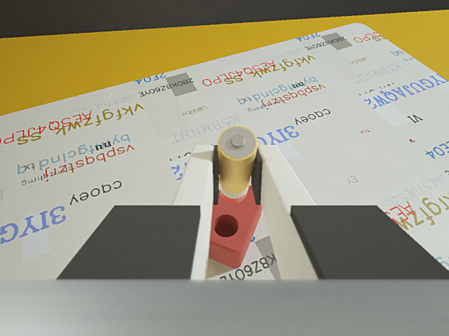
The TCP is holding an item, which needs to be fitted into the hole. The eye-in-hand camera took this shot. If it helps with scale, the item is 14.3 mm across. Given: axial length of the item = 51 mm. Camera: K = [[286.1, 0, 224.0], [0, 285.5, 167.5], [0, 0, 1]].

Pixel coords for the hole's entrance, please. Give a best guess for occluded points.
(226, 225)

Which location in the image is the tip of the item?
(233, 190)

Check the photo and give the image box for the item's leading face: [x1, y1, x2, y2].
[219, 177, 247, 203]

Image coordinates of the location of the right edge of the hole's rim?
(238, 226)

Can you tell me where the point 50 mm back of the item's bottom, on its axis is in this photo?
(237, 142)

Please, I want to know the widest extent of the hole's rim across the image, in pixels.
25 px

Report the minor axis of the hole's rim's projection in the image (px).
23 px

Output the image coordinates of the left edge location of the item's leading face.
(219, 189)

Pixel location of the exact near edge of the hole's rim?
(225, 237)

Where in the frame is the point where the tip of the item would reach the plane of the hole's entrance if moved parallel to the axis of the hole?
(231, 225)

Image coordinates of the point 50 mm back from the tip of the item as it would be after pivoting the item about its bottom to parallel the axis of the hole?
(237, 119)

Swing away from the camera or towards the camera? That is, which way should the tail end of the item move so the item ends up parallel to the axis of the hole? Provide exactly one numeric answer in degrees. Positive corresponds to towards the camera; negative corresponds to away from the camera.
-12

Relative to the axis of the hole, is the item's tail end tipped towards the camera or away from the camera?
Towards

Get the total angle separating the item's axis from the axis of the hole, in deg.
12°
